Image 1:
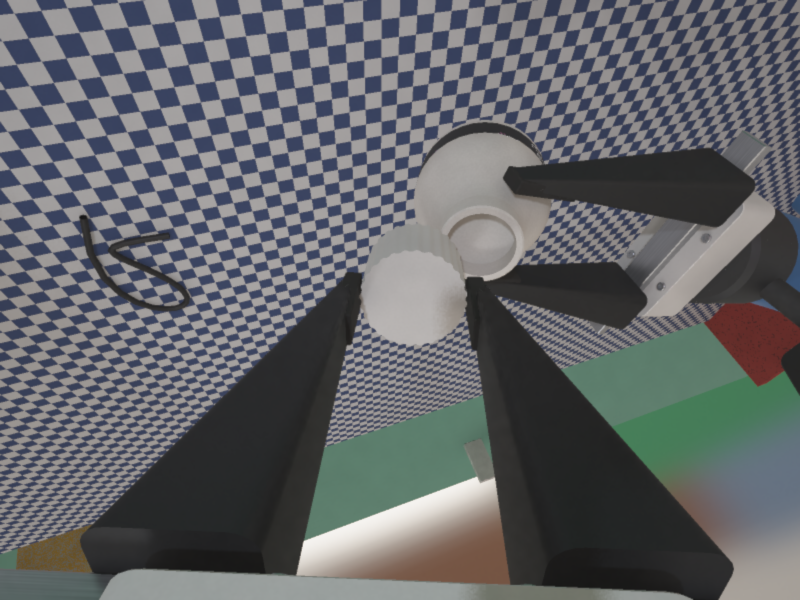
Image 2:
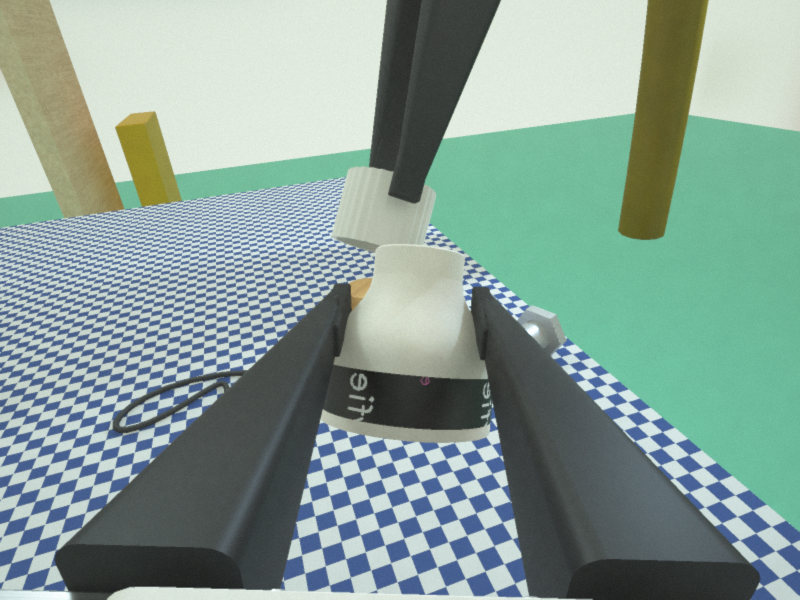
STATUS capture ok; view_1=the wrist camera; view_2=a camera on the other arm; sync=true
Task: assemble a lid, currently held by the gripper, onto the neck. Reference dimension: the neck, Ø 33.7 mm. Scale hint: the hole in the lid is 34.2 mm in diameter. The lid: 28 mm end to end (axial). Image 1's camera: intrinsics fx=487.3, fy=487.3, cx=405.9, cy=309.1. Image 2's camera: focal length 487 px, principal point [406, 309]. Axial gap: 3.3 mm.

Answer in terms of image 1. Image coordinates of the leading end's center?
[414, 268]

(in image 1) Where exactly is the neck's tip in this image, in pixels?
[480, 246]

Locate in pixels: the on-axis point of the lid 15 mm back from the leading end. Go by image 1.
[413, 284]

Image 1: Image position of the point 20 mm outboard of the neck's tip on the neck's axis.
[480, 272]

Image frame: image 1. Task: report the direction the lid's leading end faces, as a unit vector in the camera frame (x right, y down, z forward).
[0.03, -0.48, 0.88]

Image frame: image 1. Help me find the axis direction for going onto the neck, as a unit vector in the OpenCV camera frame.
[0.13, -0.58, 0.80]

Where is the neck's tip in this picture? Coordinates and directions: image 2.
[420, 252]

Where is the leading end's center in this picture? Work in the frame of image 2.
[375, 248]

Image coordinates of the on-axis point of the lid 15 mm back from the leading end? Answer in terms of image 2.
[384, 214]

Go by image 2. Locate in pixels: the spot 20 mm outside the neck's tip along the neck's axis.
[425, 200]

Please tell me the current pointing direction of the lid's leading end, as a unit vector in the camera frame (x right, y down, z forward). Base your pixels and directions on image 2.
[-0.25, 0.97, 0.00]

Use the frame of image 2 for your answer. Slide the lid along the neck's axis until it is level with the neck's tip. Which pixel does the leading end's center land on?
[374, 256]

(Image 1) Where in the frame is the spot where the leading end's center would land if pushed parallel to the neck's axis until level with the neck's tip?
[415, 264]

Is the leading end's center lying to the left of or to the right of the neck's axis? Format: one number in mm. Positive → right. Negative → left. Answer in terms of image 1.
-25.2

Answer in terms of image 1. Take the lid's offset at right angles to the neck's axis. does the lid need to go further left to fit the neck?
no

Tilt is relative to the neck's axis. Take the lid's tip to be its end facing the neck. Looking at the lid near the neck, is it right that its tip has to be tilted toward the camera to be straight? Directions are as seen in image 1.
Yes

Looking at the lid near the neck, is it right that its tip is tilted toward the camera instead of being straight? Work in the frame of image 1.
No

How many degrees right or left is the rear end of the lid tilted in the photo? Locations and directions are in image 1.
5° right.

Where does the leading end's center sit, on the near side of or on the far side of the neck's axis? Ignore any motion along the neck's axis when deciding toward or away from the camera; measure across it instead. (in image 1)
Far side

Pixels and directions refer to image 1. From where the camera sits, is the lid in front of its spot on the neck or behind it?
behind
